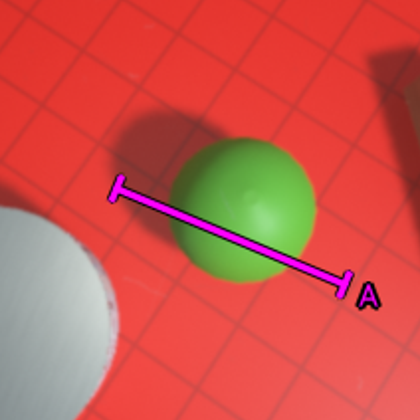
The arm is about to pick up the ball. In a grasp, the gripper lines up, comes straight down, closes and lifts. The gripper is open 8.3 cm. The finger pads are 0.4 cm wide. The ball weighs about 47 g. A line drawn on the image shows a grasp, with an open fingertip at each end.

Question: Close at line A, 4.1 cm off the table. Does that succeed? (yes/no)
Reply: no
